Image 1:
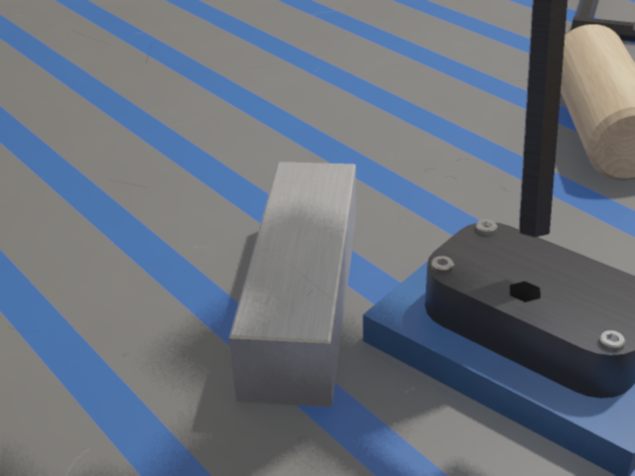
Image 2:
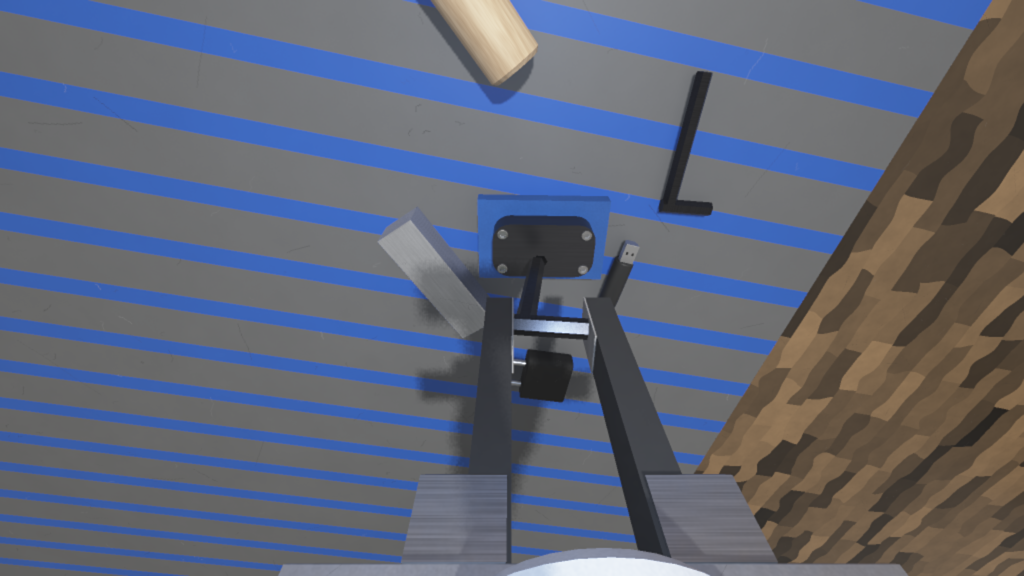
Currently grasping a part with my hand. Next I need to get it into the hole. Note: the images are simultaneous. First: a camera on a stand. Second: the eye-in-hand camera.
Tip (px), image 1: [533, 231]
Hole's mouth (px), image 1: [524, 291]
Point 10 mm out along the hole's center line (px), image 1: [529, 258]
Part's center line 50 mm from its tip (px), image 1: [548, 23]
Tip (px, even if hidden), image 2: [537, 263]
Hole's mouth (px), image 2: [539, 261]
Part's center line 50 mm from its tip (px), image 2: [528, 303]
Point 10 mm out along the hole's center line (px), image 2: [540, 270]
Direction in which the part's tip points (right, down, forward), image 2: [0.12, -0.40, 0.91]
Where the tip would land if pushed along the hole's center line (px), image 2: [535, 252]
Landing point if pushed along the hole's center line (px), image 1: [527, 275]

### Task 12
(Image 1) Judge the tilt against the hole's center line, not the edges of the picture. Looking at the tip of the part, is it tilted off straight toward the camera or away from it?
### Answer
Toward

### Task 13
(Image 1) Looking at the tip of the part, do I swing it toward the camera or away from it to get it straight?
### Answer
Away

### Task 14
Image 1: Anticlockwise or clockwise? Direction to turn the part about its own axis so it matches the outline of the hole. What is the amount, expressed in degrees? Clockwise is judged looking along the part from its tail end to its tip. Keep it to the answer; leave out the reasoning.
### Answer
Clockwise, 1°

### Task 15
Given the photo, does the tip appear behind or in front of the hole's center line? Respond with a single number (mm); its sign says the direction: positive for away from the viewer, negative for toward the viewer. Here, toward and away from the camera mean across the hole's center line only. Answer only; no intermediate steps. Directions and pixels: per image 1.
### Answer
6.5

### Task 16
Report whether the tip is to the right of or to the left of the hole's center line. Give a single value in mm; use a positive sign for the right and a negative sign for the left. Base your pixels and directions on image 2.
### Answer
-1.7

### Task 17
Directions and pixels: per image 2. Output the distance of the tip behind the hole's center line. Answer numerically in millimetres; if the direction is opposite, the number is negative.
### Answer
-6.3

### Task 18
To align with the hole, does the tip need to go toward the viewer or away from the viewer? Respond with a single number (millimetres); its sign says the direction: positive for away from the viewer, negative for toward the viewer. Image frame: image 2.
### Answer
6.3
